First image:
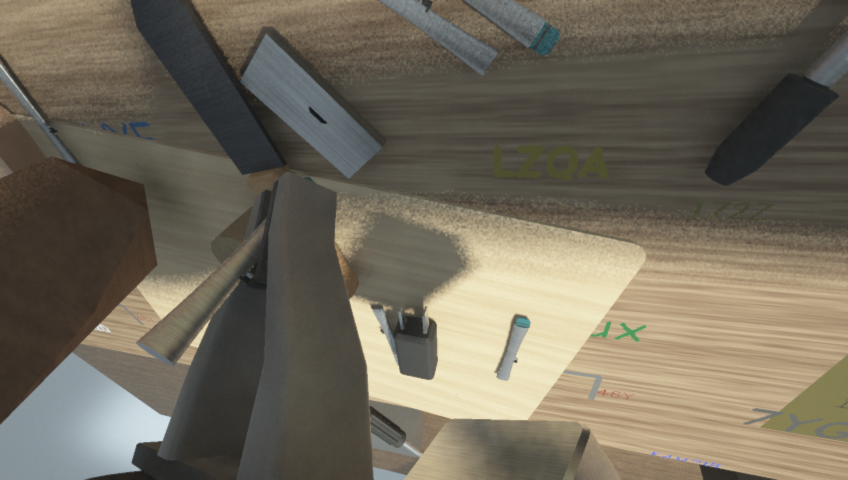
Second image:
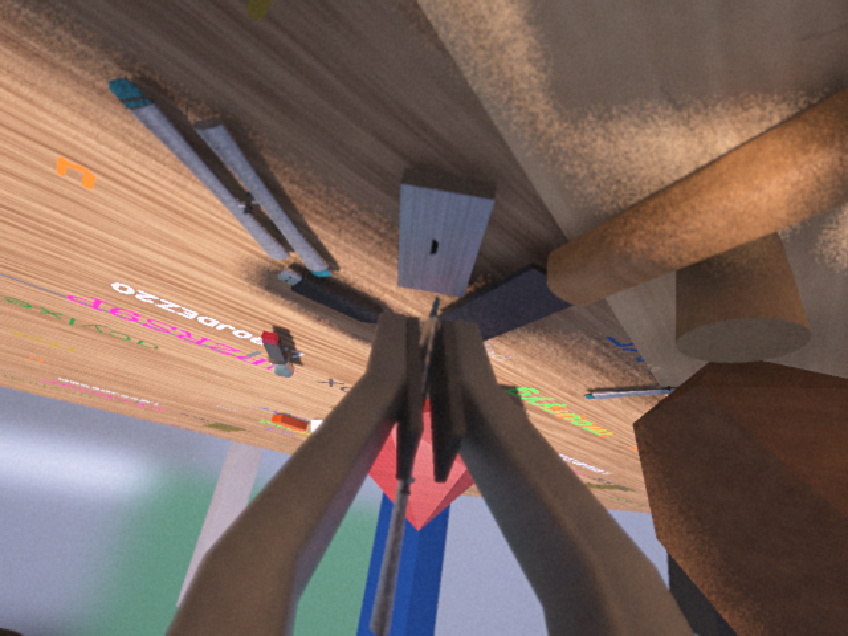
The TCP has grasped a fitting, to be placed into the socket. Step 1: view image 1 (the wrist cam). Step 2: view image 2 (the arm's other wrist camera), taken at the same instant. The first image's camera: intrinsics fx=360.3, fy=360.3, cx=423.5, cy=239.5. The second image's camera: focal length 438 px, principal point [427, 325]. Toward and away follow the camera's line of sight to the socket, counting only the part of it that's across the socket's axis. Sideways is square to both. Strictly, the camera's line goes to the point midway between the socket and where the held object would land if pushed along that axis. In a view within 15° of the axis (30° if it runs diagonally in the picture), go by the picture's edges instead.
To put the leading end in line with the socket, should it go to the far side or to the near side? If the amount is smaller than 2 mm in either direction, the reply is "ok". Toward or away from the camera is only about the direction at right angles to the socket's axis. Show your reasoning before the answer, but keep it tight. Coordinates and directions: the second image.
The second image: leading end at [436, 300], socket at [434, 247]
The first image: leading end at [314, 183], socket at [317, 116]
Let g be the gap along the axis, d the offset away from the second image's camera, and s the offset to the right in the second image
s ≈ 2.7 mm
In the second image it looks 11.6 mm out along the axis: 0.83 g + 0.56 d - 0.01 s = 11.6
In the first image it looks 13.9 mm across the axis (down is positive): -0.99 d + 0.1 s = 13.9
Solving: g = 23.3 mm, d = -13.8 mm
Answer: far side

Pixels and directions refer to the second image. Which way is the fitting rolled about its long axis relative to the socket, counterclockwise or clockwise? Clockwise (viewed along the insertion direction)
clockwise

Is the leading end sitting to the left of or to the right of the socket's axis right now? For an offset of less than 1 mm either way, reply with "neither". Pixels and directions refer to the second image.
right

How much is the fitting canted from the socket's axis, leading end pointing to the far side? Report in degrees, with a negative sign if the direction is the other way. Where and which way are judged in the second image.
-3
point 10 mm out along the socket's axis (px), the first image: [303, 129]
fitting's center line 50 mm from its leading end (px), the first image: [205, 300]
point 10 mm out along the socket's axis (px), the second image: [428, 278]
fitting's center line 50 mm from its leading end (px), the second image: [394, 542]
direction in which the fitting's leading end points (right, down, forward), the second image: [0.16, -0.92, 0.36]
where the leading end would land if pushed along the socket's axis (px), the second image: [449, 218]
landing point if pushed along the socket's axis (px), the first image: [343, 148]
